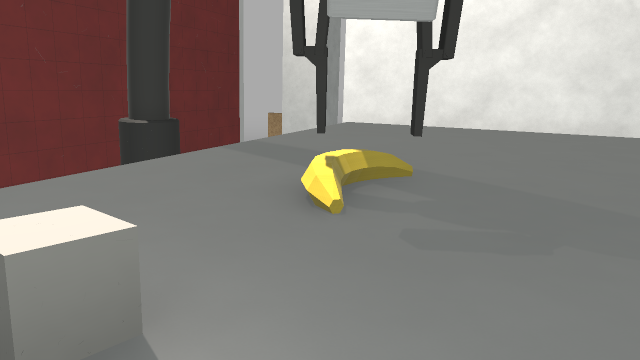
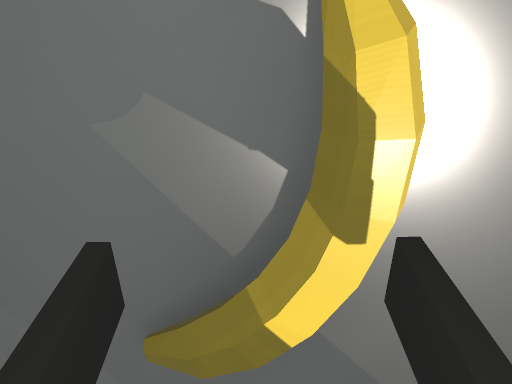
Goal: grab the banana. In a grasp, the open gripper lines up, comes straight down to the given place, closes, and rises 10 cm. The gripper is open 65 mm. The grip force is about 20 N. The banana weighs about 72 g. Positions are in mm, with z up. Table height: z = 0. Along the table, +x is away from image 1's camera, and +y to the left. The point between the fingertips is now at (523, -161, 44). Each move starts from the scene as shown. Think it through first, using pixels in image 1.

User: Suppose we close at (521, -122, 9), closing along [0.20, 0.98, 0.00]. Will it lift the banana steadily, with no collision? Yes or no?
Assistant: Open fingertips: (274, 175) and (357, 180)
Their height above the table: 9 mm
Way in: clear.
The fingers overlap it by 16 mm from their tips.
Width at the pads: 31 mm
Once gripped, the pads press on it about 5° from head-on.
Weight: about 72 g
Center of mass: (345, 171), 24 mm horizontally from the middle of where it's gripped
The pads can hold that.
Answer: Yes

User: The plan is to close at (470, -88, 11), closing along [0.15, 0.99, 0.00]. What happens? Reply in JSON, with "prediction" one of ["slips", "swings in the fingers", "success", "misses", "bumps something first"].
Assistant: Open fingertips: (214, 185) and (311, 191)
Their height above the table: 11 mm
Way in: a finger hits the banana at (316, 175).
Answer: {"prediction": "bumps something first"}

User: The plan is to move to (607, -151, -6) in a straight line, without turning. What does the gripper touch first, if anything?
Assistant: Path of the gripper's tip: (368, 133) to (346, 177)
Height above the table: 44 mm to -6 mm
After 55 mm, a finger hits the banana at (392, 160).
Answer: The banana
